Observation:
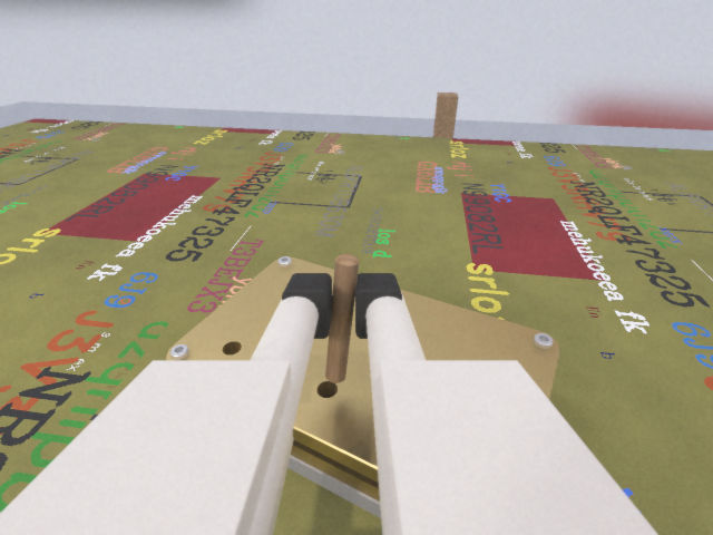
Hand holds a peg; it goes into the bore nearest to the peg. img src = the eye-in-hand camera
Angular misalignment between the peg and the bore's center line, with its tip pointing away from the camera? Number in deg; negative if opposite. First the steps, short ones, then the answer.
Tip at (335, 377)
30 mm back along its center line: (345, 282)
If it were straight, that would be at (328, 293)
The difference has a component of 11.1 px away from the camera
At about 2.54 px/mm, that's 11.1 / 2.54 = 4.4 mm
Its tail end leans asin(4.4 / 30) = 8° that way, so its tip points toward the camera
Answer: -8
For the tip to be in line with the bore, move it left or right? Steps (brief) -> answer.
Tip at (335, 377), bore at (327, 389)
Gap along the axis ≈ 7.5 mm
Pushed straight in, it lands at (336, 395)
Its miss has a component of 8.9 px right
Scale that way ≈ 3.47 px/mm
Offset = 8.9 / 3.47 = 2.6 mm
Answer: Left
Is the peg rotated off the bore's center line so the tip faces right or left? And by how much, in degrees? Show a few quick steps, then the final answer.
Tip at (335, 377)
30 mm back along its center line: (345, 282)
If it were straight, that would be at (328, 293)
The difference has a component of 18.4 px right
At about 4.14 px/mm, that's 18.4 / 4.14 = 4.4 mm
Its tail end leans asin(4.4 / 30) = 8° that way, so its tip points left
Answer: Left, 8°
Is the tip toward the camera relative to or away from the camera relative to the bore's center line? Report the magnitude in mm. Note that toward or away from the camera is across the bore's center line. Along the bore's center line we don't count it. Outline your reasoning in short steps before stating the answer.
Tip at (335, 377), bore at (327, 389)
Gap along the axis ≈ 7.5 mm
Pushed straight in, it lands at (336, 395)
Its miss has a component of 7.1 px toward the camera
Scale that way ≈ 2.79 px/mm
Offset = 7.1 / 2.79 = 2.5 mm
Answer: Toward, 2.5 mm
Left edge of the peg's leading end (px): (327, 377)
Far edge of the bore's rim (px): (326, 381)
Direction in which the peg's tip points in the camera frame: [-0.10, 0.89, 0.44]
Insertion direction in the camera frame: [0.03, 0.81, 0.58]
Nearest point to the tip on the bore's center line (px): (325, 372)
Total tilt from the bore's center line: 12°
